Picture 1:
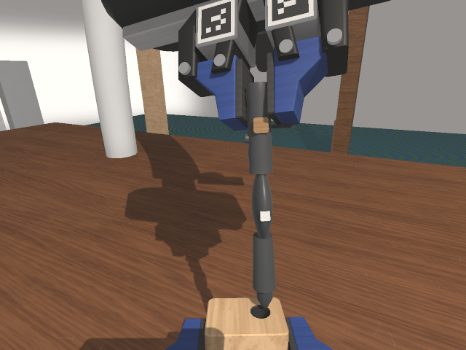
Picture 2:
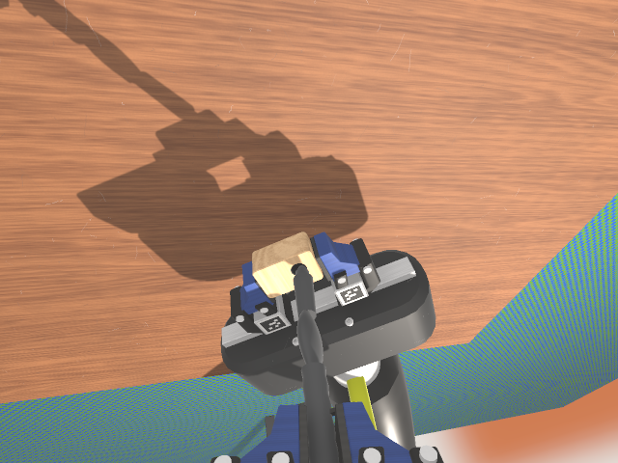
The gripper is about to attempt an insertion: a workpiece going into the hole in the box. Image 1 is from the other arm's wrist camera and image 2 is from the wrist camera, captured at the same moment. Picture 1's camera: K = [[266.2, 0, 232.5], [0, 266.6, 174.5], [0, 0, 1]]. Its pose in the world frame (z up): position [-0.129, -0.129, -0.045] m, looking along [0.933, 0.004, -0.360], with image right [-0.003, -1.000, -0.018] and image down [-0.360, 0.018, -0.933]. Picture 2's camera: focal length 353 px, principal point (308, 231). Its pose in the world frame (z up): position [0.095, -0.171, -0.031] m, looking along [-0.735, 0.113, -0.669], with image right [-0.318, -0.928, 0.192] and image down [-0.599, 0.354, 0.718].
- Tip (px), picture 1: (264, 305)
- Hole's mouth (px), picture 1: (260, 311)
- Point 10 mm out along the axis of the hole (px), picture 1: (260, 289)
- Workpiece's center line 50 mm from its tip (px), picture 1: (261, 189)
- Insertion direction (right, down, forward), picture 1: [0.00, 0.98, 0.18]
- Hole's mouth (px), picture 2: (298, 269)
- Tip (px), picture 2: (301, 267)
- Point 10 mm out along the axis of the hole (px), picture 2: (301, 283)
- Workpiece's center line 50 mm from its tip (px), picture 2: (311, 353)
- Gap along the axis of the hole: 1.4 mm
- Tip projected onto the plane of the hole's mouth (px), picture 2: (301, 265)
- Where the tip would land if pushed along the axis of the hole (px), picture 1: (264, 308)
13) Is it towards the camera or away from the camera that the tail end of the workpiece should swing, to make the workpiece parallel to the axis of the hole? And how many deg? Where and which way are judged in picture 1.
Towards, 0.7°
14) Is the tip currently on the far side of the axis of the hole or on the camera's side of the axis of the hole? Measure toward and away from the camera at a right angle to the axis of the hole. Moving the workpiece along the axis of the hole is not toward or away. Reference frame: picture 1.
Far side
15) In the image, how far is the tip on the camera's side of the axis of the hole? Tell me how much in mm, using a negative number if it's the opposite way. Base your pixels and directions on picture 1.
-2.1
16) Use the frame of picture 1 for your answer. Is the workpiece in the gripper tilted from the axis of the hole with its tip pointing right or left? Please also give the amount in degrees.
Right, 2.6°
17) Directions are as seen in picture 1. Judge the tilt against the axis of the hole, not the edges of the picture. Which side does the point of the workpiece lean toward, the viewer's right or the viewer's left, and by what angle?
The viewer's right, 2.6°
